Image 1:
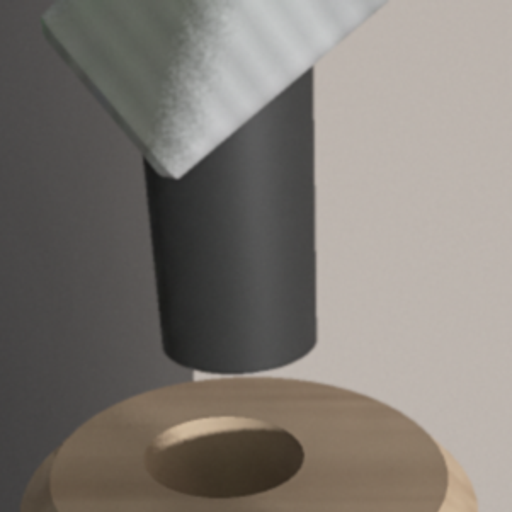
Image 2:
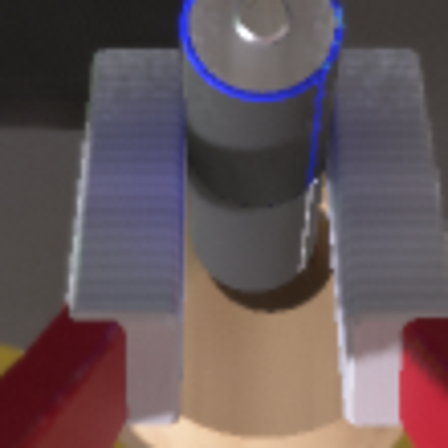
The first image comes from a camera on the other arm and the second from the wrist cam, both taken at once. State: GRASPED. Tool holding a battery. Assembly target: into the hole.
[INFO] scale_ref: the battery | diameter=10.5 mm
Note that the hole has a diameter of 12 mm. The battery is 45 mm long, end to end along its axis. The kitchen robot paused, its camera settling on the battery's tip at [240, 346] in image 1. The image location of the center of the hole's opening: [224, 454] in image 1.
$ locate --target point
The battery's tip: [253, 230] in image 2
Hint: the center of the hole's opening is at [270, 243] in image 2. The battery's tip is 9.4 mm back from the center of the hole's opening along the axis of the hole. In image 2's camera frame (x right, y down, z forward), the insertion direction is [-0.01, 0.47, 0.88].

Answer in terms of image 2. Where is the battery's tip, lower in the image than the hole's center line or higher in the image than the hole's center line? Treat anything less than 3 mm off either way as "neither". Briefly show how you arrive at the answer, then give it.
Leading end at [253, 230], hole at [270, 243]
Gap along the axis ≈ 9.4 mm
Pushed straight in, it lands at [251, 258]
Its miss has a component of 15.3 px toward the bottom of the picture
Scale that way ≈ 11.42 px/mm
Offset = 15.3 / 11.42 = 1.3 mm
Answer: neither
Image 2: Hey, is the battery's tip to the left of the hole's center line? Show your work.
Leading end at [253, 230], hole at [270, 243]
Gap along the axis ≈ 9.4 mm
Pushed straight in, it lands at [251, 258]
Its miss has a component of 18.1 px to the left
Scale that way ≈ 11.46 px/mm
Offset = 18.1 / 11.46 = 1.6 mm
Answer: yes
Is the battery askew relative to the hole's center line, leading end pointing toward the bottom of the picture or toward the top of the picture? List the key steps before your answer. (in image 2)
Leading end at [253, 230]
30 mm back along its center line: [258, 100]
If it were straight, that would be at [258, 117]
The difference has a component of 17.2 px toward the top of the picture
At about 13.71 px/mm, that's 17.2 / 13.71 = 1.3 mm
Its back end leans asin(1.3 / 30) = 2° that way, so its leading end points toward the bottom of the picture
Answer: down
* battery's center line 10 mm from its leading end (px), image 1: [231, 198]
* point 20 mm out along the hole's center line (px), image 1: [217, 183]
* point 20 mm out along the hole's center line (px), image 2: [275, 177]
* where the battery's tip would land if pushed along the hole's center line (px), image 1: [241, 464]
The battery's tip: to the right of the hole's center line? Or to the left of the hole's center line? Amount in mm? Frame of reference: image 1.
right, 1.3 mm
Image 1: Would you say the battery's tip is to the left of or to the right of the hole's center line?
right
